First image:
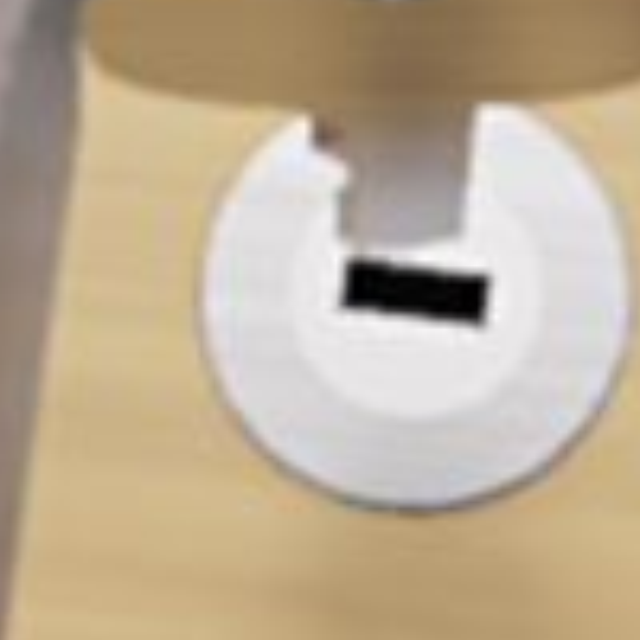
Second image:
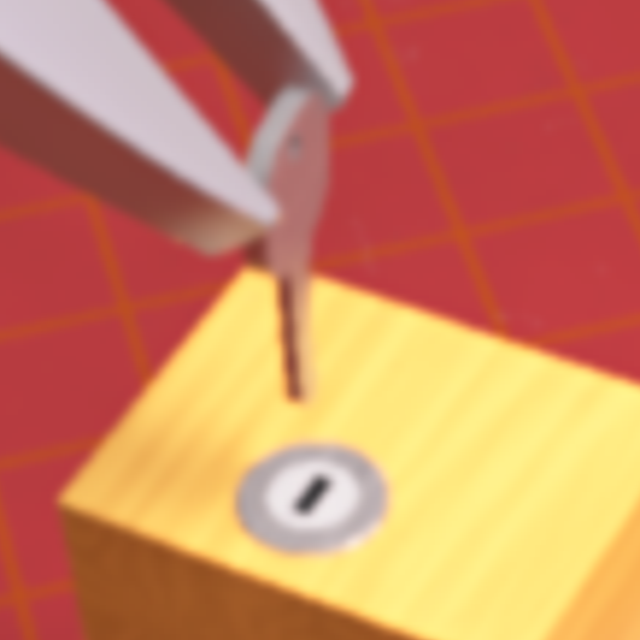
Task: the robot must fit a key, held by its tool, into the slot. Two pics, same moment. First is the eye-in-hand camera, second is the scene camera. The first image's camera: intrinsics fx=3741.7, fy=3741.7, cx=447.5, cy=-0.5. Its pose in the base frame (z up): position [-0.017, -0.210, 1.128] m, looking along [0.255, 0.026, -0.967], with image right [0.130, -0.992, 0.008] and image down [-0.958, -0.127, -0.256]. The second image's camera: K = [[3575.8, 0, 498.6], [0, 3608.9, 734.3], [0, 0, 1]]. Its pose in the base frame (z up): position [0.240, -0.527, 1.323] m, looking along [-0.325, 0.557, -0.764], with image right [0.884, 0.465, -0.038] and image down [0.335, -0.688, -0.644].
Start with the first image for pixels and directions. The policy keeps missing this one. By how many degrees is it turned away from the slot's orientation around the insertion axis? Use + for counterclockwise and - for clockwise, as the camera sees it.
8°
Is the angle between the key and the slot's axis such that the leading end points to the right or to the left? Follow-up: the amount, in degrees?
1° left
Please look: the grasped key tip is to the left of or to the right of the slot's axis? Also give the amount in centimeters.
0.15 cm left
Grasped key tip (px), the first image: [385, 226]
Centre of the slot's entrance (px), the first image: [415, 292]
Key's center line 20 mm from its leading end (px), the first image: [387, 131]
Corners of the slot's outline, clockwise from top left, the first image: [342, 251], [496, 271], [488, 333], [333, 312]
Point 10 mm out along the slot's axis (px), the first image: [415, 258]
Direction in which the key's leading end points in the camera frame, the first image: [-0.02, 0.28, 0.96]
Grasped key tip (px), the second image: [305, 398]
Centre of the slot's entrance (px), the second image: [312, 495]
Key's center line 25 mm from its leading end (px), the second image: [294, 278]
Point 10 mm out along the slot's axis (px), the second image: [307, 449]
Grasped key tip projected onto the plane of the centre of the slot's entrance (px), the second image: [315, 488]
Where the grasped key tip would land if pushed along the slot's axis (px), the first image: [388, 295]
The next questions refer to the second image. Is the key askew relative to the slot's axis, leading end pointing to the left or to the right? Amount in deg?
1° left
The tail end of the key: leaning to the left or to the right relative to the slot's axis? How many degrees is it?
1° right
